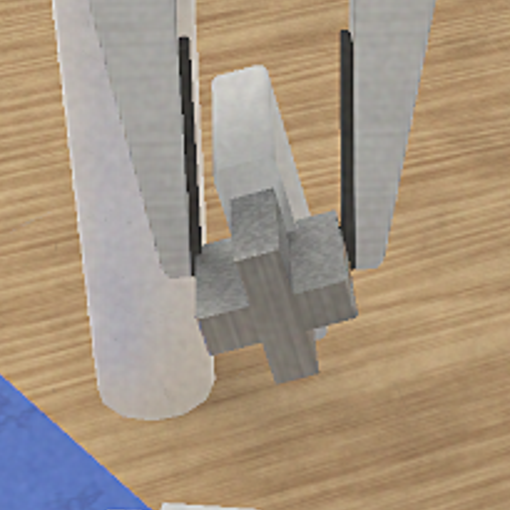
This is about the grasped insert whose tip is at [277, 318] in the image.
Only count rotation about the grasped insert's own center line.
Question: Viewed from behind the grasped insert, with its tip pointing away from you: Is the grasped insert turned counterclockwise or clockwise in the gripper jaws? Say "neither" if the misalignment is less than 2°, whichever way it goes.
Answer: clockwise

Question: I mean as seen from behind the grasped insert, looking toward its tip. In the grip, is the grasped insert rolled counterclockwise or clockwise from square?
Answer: clockwise

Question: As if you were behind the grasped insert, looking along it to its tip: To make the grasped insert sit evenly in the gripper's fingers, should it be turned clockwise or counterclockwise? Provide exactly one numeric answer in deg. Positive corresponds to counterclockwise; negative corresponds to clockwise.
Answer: 14

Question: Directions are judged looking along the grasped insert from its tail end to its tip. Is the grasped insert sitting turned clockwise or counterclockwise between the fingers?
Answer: clockwise
